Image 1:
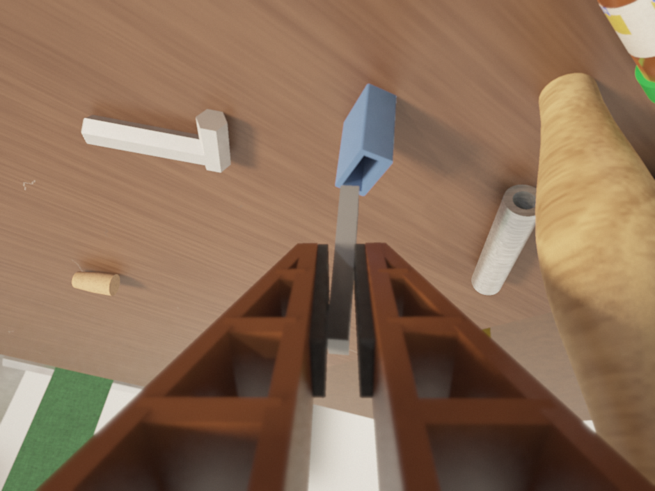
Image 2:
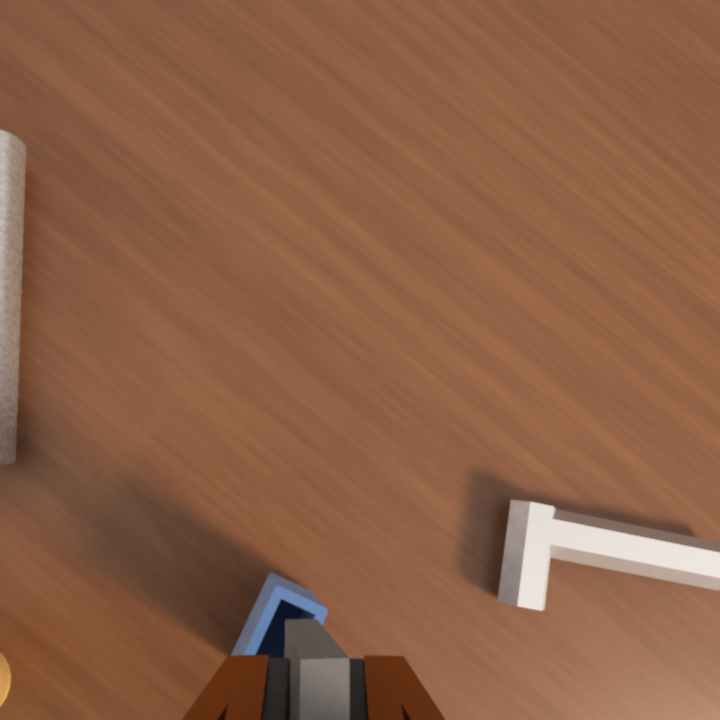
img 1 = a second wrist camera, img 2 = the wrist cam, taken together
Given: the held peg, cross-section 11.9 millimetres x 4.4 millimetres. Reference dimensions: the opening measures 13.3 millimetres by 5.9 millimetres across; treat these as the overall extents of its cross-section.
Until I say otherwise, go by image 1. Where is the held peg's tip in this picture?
[349, 199]
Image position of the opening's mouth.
[362, 174]
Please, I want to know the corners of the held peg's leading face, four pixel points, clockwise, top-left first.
[340, 185], [359, 186], [358, 213], [341, 212]
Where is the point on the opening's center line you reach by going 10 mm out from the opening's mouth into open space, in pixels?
[359, 205]
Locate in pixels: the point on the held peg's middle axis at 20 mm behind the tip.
[344, 272]
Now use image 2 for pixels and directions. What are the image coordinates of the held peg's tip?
[300, 664]
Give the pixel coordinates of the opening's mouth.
[279, 649]
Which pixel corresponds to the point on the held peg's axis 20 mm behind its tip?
[310, 692]
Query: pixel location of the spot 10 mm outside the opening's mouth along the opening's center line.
[283, 662]
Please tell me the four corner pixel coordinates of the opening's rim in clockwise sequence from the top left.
[281, 598], [315, 614], [277, 701], [241, 684]
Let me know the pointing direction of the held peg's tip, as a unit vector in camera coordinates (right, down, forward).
[-0.14, 0.26, 0.96]
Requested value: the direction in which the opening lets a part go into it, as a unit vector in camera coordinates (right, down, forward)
[-0.16, 0.21, 0.96]
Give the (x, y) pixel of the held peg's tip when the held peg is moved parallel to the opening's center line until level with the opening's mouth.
[295, 652]
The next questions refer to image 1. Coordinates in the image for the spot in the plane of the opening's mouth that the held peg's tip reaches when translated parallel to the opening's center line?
[353, 172]
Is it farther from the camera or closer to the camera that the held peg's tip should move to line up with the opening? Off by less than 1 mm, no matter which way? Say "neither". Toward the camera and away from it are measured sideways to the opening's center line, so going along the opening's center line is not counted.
neither
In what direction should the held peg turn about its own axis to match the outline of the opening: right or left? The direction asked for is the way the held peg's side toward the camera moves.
Right
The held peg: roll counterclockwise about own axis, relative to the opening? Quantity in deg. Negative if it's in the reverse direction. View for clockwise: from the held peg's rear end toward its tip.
25
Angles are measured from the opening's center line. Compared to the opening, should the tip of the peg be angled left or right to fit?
Right.
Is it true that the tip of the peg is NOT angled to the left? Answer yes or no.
no
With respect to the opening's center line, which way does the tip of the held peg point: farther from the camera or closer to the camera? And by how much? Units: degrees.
3° closer
